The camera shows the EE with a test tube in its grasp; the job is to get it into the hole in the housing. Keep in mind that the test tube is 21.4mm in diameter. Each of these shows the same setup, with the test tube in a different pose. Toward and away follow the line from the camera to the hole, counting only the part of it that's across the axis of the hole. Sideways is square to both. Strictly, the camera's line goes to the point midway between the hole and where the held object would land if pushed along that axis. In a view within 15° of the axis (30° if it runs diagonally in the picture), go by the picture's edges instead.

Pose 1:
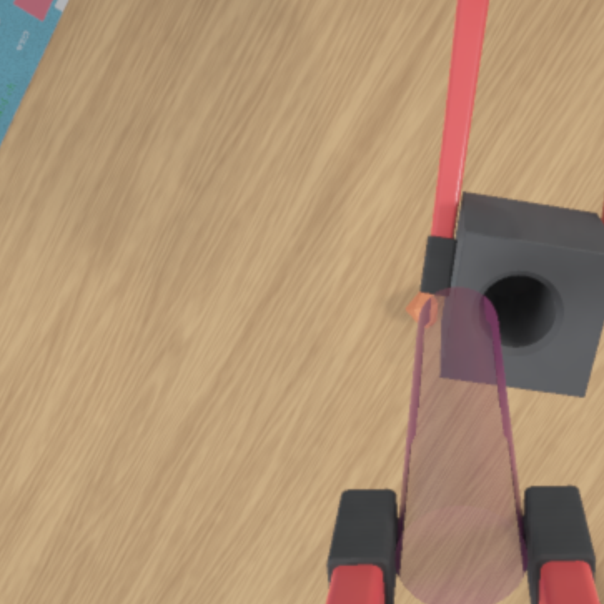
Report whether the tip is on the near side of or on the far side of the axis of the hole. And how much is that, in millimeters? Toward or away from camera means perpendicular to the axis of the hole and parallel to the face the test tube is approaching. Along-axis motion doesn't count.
7.9 mm to the near side
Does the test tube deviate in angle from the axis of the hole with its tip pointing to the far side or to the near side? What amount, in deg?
0 degrees

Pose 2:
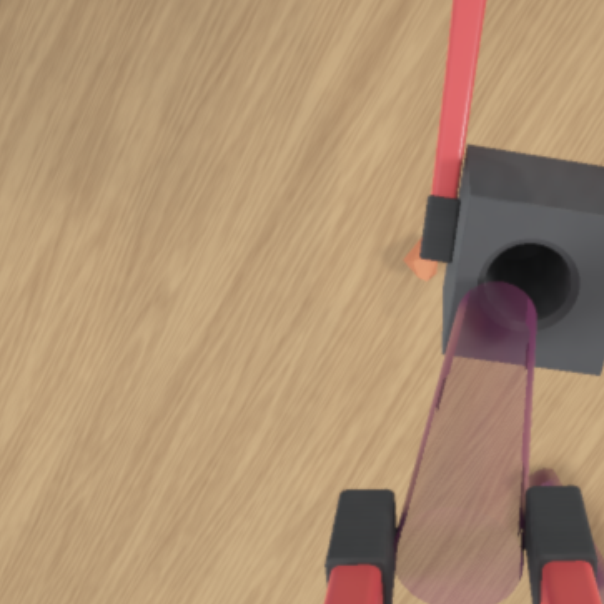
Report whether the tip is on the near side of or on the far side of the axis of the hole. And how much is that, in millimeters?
6.5 mm to the far side
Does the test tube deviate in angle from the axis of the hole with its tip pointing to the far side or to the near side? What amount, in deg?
5 degrees to the far side

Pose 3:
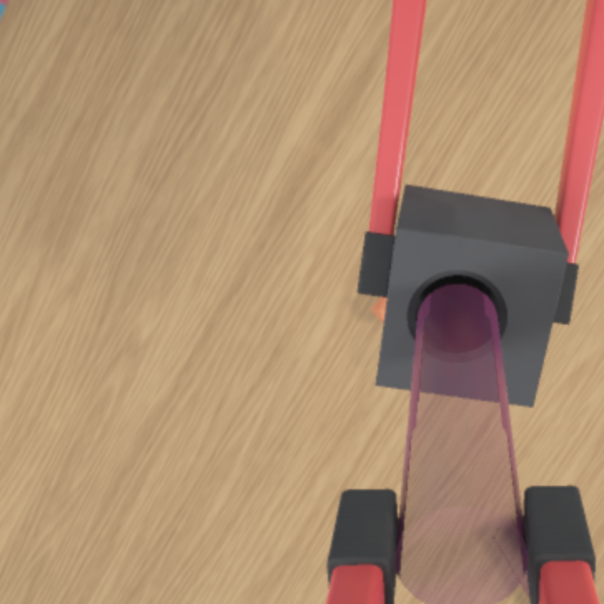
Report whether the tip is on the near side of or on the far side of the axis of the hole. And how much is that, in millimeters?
0.0 mm
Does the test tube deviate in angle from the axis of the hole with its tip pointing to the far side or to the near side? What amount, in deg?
0 degrees

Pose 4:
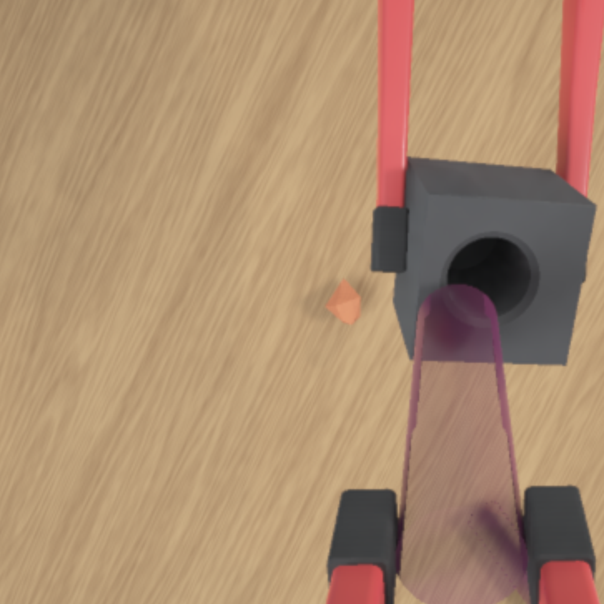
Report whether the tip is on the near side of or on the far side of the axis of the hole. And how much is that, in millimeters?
4.5 mm to the far side

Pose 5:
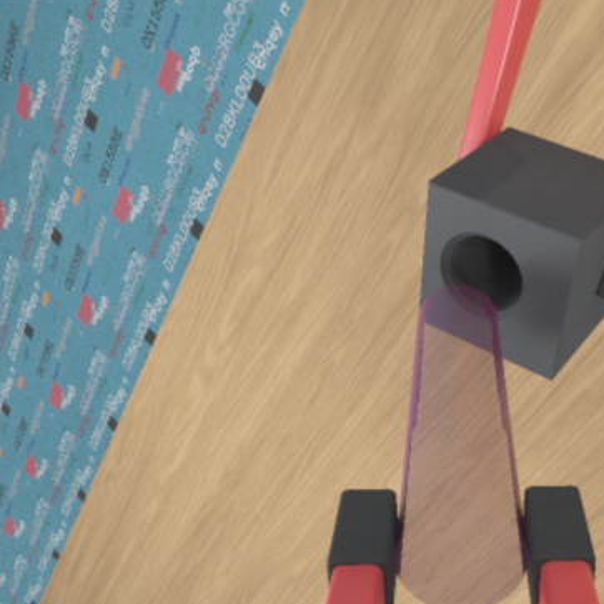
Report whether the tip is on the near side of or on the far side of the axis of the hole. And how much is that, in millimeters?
4.9 mm to the far side
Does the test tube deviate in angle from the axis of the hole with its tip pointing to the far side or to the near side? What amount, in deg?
30 degrees to the far side

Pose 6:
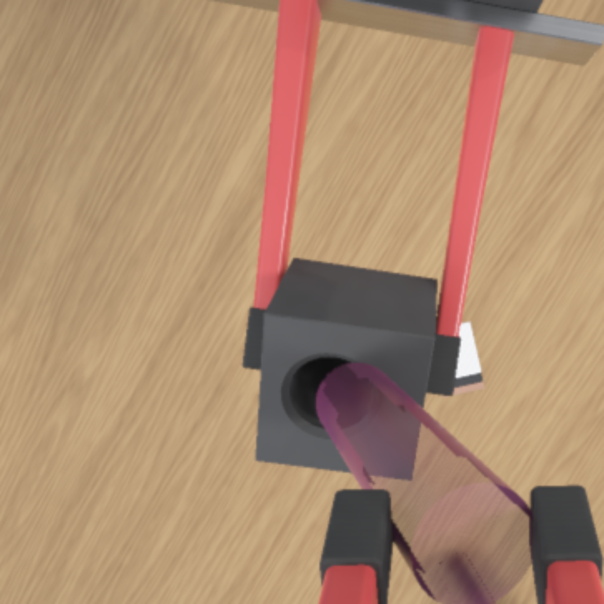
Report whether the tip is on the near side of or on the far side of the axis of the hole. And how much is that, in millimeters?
3.4 mm to the near side
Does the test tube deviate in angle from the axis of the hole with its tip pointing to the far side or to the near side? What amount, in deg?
19 degrees to the far side
